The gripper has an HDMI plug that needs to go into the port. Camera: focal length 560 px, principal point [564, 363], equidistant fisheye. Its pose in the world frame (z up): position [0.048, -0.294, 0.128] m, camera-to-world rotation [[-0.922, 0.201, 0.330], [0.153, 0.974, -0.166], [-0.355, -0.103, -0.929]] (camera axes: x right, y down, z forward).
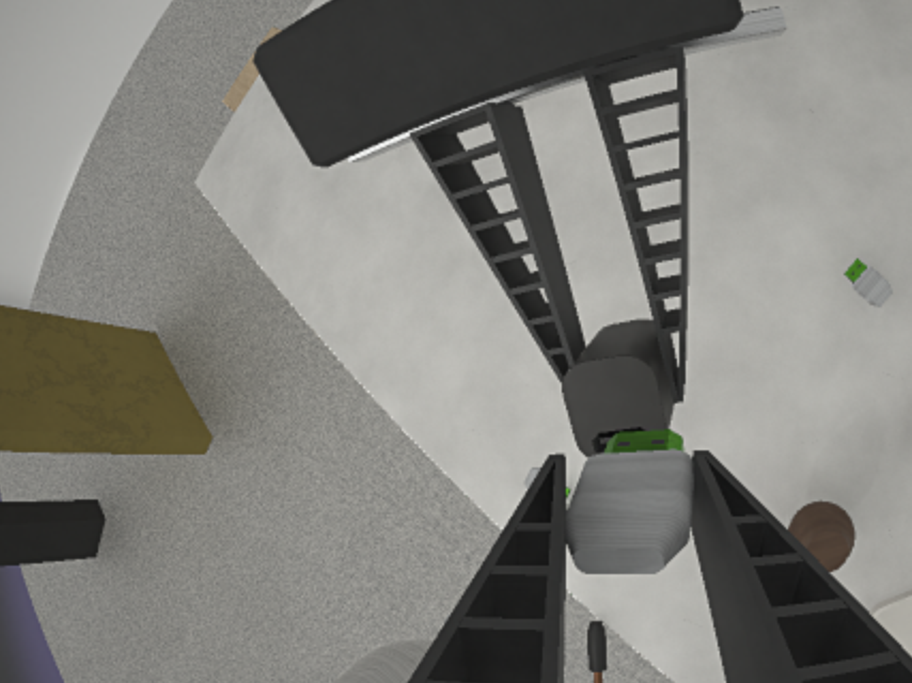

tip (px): [645, 440]
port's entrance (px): [621, 439]
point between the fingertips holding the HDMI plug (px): [628, 484]
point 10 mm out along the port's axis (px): [614, 459]
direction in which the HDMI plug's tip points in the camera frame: [0.24, -0.42, 0.88]
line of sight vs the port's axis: 28°
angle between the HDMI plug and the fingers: 13°
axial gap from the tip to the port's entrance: 26 mm
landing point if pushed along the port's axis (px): [660, 389]
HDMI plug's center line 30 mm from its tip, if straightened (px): [616, 535]
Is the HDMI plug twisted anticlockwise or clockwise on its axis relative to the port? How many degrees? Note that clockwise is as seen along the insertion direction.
clockwise, 4°
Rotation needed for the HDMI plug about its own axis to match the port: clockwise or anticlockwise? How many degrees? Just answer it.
anticlockwise, 4°
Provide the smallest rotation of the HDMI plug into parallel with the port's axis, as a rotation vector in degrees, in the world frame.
[6, -1, 0]
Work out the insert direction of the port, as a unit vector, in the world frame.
[0.00, -0.42, -0.91]
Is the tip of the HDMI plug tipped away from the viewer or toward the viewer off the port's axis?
toward
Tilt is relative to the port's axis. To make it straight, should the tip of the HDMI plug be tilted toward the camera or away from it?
The tip should be tilted 6° away from the camera.
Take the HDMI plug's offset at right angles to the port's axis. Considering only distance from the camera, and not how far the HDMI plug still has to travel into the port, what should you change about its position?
Move it farther from the camera
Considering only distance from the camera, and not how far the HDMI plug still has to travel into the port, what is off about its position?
It is too close to the camera
